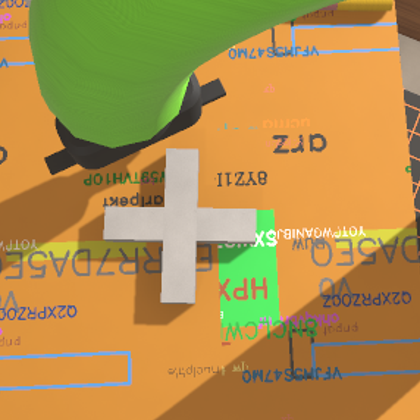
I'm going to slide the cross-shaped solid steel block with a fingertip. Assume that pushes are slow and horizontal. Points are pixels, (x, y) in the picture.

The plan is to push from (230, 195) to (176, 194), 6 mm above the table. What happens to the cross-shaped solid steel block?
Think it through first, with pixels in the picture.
In the picture, it goes mostly left.
The center of mass is at (180, 225).
The push's line passes above the center of mass.
Pushing left, above the center of mass, turns it counterclockwise.
Answer: It slides, and turns counterclockwise by about 20° (seen from above).
